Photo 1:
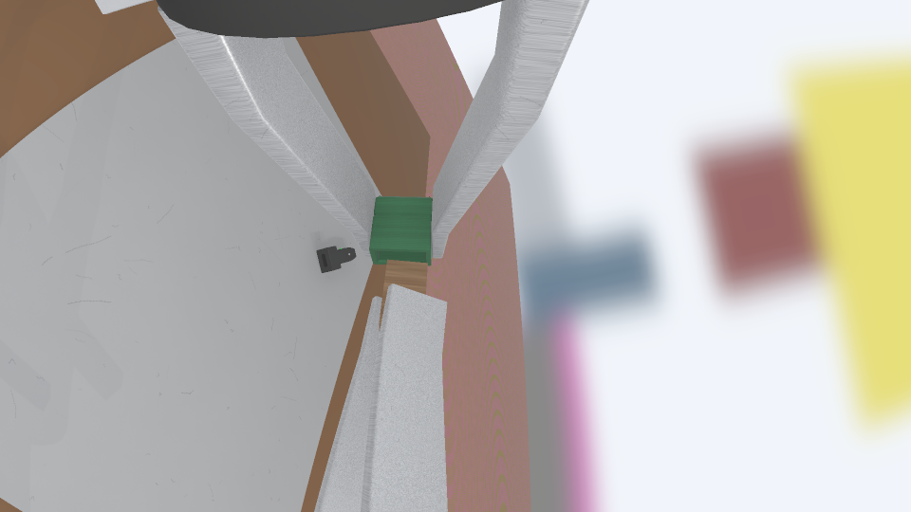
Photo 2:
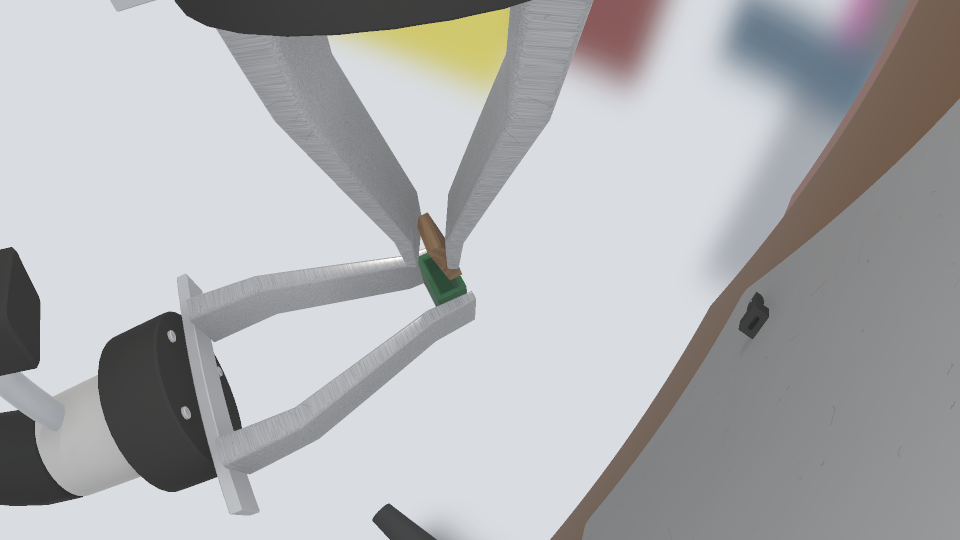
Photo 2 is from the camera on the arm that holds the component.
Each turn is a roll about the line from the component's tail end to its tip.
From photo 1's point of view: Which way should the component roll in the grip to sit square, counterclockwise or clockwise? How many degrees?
24 degrees clockwise
